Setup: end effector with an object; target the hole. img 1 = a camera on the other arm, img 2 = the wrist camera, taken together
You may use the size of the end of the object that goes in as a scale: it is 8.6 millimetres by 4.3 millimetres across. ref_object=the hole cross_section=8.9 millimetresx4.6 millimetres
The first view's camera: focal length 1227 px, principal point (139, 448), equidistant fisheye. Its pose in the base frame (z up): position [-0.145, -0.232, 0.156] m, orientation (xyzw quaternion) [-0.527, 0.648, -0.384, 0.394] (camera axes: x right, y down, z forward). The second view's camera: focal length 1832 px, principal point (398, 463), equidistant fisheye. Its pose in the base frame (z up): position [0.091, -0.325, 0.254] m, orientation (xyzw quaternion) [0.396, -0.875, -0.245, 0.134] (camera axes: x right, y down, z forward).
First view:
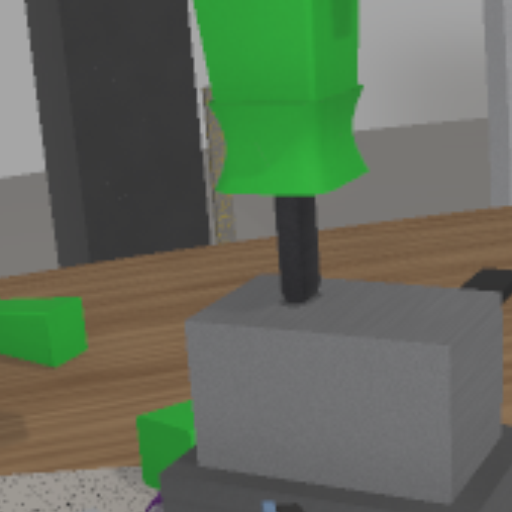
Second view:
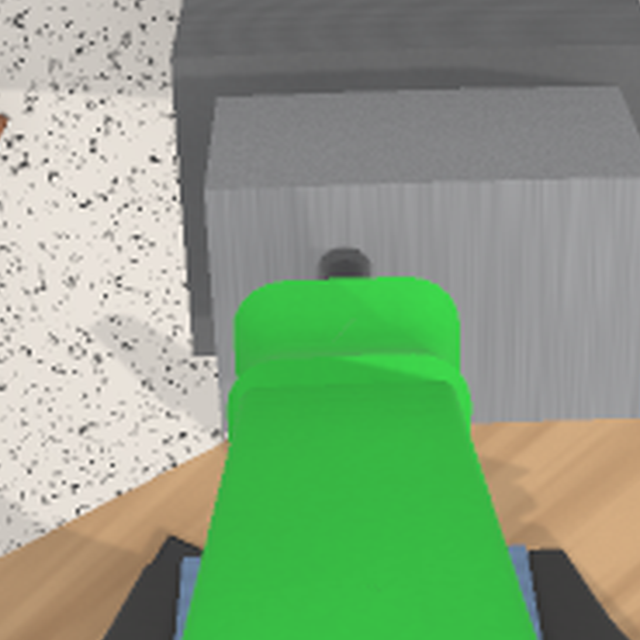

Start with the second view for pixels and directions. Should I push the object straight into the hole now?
Yes. It's lined up and straight, so guide it straight in.
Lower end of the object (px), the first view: (301, 296)
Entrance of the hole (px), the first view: (301, 297)
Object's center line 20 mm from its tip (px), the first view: (292, 169)
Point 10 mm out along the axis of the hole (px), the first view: (297, 235)
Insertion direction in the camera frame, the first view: [0.11, 0.91, 0.40]
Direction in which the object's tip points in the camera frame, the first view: [0.11, 0.91, 0.40]
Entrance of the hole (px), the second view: (345, 292)
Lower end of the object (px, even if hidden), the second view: (345, 293)
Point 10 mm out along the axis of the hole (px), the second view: (346, 343)
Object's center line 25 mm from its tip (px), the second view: (349, 432)
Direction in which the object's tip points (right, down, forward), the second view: [-0.04, -0.53, 0.84]
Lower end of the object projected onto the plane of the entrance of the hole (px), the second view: (345, 292)
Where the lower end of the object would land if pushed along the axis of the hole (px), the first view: (301, 297)

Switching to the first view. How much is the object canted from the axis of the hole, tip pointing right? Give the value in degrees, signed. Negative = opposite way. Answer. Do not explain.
0
